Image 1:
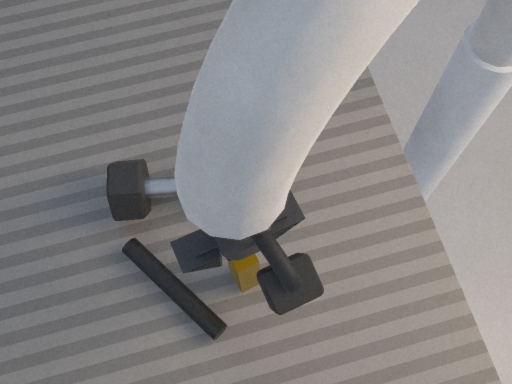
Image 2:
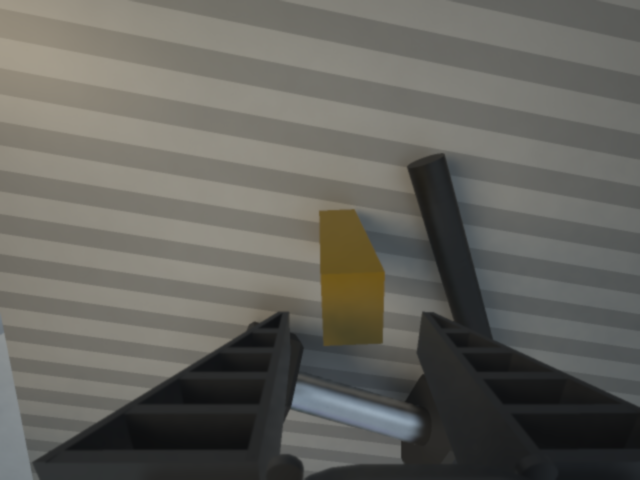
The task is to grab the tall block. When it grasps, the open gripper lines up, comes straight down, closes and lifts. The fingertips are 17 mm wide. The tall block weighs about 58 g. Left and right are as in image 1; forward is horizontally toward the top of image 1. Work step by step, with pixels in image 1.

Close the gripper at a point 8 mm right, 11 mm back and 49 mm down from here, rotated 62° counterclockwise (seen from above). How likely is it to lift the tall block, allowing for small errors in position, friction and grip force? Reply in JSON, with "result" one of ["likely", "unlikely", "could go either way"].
Open fingertips: (248, 293) and (251, 250)
Their height above the table: 55 mm
Way in: a finger hits the tall block at (242, 236).
Answer: {"result": "unlikely"}
